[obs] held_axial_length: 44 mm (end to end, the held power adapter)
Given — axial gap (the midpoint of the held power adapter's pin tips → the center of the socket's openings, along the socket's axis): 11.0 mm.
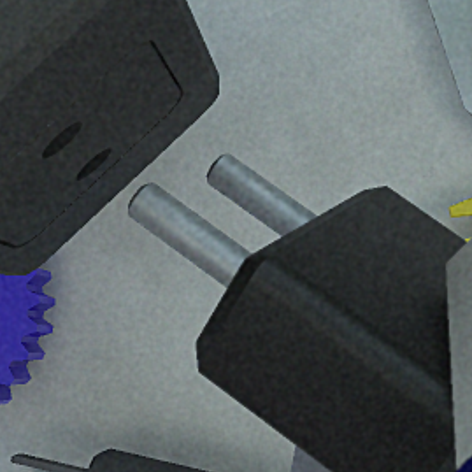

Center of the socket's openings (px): [79, 152]
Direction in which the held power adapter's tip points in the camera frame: [-0.81, -0.55, 0.20]
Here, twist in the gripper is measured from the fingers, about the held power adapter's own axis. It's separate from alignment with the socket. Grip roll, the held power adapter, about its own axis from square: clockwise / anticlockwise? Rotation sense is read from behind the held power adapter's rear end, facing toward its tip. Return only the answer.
Anticlockwise
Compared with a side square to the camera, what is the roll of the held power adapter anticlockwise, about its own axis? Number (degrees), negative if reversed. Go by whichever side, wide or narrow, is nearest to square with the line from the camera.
24
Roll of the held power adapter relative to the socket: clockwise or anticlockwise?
Anticlockwise
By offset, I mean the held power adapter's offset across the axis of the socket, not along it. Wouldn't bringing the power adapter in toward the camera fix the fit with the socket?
No
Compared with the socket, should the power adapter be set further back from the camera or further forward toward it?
Further back
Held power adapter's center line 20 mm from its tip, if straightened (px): [302, 309]
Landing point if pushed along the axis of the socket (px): [112, 111]
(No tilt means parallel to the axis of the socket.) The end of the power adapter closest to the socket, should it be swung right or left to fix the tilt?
It should be swung right.
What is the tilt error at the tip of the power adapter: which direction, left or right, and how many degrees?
Left, 10°
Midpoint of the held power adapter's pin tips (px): [179, 180]
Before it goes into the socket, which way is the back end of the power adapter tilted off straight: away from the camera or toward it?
The back end is tilted 7° toward the camera.
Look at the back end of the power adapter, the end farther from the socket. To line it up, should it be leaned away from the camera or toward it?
Away
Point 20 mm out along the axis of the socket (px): [197, 277]
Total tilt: 12 deg
